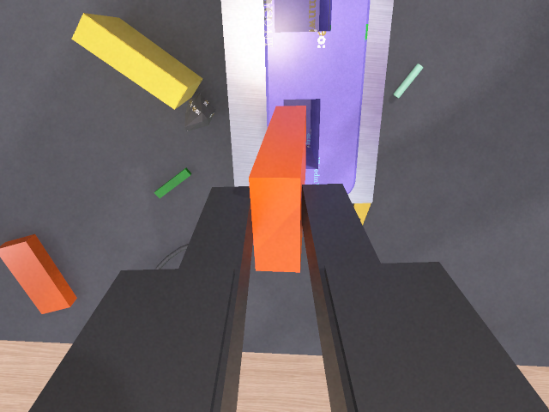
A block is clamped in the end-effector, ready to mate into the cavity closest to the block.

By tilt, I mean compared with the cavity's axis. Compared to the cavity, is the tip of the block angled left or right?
Right.
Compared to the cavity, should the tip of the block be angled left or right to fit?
Left.
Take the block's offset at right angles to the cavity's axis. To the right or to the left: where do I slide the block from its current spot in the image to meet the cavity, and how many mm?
To the right, 6.3 mm
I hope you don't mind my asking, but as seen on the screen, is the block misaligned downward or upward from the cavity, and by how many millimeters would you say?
Upward, 1.4 mm
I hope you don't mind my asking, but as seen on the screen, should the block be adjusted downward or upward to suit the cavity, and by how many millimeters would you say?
Downward, 1.4 mm
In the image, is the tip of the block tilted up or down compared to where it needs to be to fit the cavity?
up
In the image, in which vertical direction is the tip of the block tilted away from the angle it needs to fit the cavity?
Up
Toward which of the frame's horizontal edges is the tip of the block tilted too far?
Toward the top edge
